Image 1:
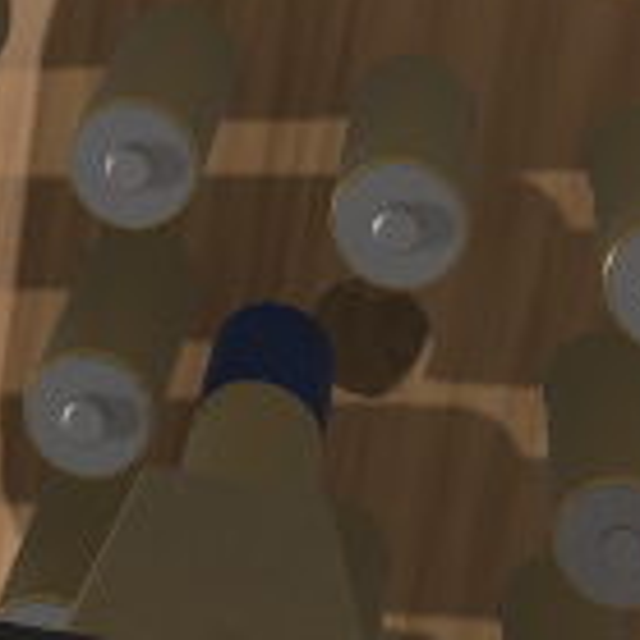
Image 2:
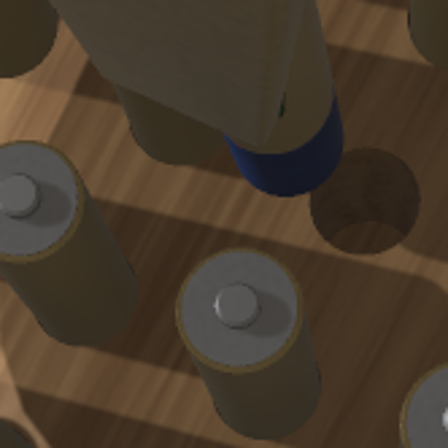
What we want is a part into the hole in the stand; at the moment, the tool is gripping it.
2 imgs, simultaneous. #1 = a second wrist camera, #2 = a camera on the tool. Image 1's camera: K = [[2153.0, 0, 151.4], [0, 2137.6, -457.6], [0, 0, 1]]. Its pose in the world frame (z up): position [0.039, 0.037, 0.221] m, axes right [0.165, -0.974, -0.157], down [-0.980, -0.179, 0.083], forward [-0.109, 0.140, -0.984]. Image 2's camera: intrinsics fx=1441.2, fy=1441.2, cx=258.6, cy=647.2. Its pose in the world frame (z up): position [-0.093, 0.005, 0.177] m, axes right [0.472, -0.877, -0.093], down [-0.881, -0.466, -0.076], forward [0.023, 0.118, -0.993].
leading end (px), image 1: (274, 357)
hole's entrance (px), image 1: (369, 337)
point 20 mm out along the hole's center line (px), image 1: (354, 451)
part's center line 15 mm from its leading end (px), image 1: (252, 460)
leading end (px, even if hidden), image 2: (288, 142)
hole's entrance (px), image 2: (364, 201)
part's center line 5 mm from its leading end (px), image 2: (282, 123)
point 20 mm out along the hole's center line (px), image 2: (359, 110)
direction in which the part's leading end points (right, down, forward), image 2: [0.13, -0.01, 0.99]
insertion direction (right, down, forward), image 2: [0.09, 0.08, 0.99]
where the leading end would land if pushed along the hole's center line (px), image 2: (293, 171)
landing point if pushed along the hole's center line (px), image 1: (281, 322)

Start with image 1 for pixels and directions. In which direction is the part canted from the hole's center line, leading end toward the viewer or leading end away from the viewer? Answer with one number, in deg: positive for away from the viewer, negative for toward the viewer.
-5

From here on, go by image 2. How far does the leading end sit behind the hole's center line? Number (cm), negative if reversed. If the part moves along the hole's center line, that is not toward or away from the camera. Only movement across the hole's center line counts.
0.4
